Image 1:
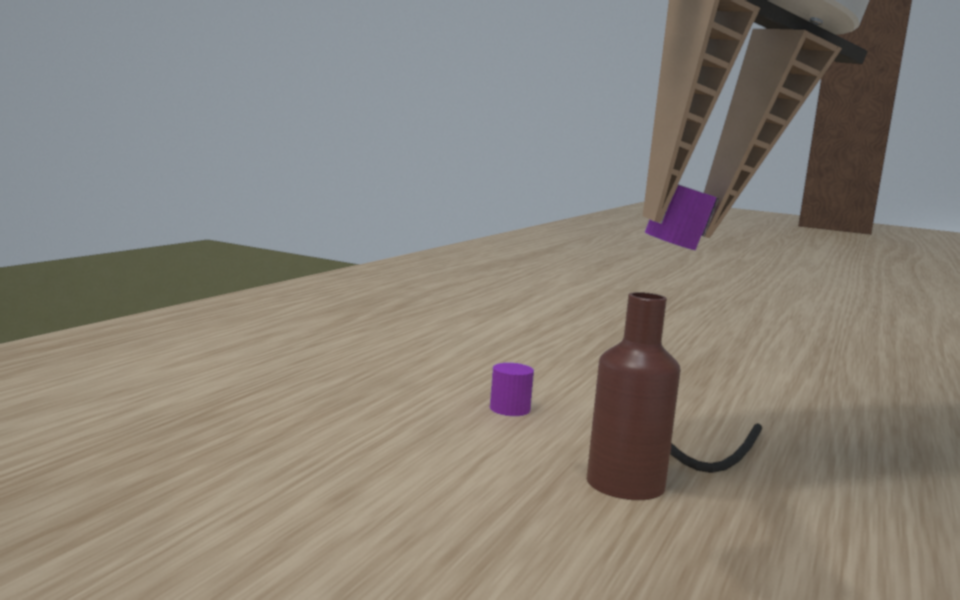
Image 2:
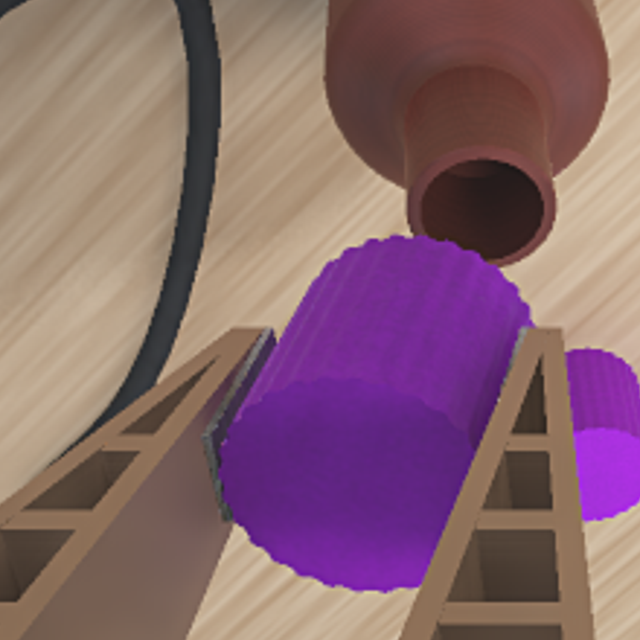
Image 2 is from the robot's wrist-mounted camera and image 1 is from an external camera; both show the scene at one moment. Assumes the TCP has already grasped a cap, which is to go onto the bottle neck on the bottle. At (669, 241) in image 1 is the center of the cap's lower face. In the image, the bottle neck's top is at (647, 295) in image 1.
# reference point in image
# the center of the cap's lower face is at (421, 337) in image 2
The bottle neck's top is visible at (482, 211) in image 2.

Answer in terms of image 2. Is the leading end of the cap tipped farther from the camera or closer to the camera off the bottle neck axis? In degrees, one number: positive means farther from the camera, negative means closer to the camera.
4
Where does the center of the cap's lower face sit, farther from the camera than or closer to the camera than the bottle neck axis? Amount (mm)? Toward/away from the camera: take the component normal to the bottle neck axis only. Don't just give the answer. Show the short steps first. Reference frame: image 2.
Image 2: leading end at (421, 337), bottle neck at (482, 211)
Image 1: leading end at (669, 241), bottle neck at (647, 295)
Let g be the gap along the axis, d the offset away from image 2's camera, and s the offset to the right in image 2
s ≈ -6.8 mm
In image 2 it looks 11.4 mm out along the axis: 0.54 g + 0.84 d + 0.03 s = 11.4
In image 1 it looks 23.6 mm out along the axis: 0.98 g + 0.16 d - 0.1 s = 23.6
Solving: g = 23.6 mm, d = -1.4 mm
=> closer, 1.4 mm
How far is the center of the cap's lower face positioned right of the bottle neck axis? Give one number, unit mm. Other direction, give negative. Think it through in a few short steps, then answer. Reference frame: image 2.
Leading end at (421, 337), bottle neck at (482, 211)
Gap along the axis ≈ 23.6 mm
Pushed straight on, it lands at (417, 205)
Its miss has a component of 64.8 px left
Scale that way ≈ 9.52 px/mm
Offset = 64.8 / 9.52 = 6.8 mm
=> -6.8
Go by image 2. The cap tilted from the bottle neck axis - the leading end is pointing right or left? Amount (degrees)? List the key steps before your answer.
Leading end at (421, 337)
20 mm back along its center line: (366, 466)
If it were straight, that would be at (425, 478)
The difference has a component of 58.0 px left
At about 12.35 px/mm, that's 58.0 / 12.35 = 4.7 mm
Its rear end leans asin(4.7 / 20) = 14° that way, so its leading end points right
=> right, 14 degrees
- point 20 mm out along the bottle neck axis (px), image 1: (653, 249)
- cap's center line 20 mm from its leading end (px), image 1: (687, 195)
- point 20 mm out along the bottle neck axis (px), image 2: (492, 319)
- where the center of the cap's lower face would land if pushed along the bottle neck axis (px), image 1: (663, 296)
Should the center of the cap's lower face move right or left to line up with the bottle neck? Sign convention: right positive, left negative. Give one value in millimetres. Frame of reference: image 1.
-6.4
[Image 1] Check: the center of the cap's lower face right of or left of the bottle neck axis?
right
